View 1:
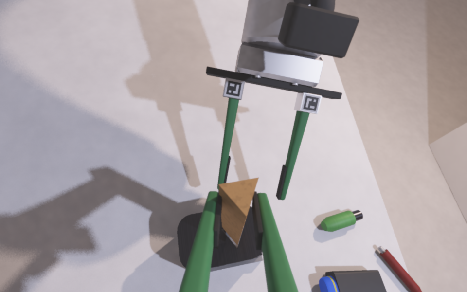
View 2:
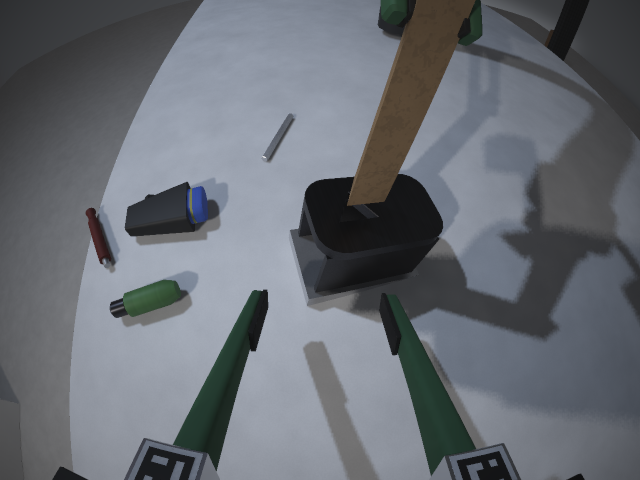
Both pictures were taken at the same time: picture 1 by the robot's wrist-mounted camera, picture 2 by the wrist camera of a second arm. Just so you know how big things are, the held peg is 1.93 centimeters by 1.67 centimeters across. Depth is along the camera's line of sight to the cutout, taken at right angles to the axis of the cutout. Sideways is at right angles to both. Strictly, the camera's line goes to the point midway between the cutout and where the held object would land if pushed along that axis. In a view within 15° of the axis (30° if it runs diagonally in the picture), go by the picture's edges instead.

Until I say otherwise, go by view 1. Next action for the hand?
It's lined up and straight, so guide it straight in.
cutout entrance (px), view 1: x=234, y=233
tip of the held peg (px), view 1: x=234, y=231
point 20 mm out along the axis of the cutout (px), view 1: x=235, y=229
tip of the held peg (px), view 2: x=362, y=194
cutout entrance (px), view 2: x=355, y=209
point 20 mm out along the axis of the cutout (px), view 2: x=366, y=182
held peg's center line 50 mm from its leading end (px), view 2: x=396, y=105
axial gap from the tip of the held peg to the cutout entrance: 11.5 mm
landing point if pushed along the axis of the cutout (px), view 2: x=356, y=209
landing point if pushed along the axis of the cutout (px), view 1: x=234, y=233
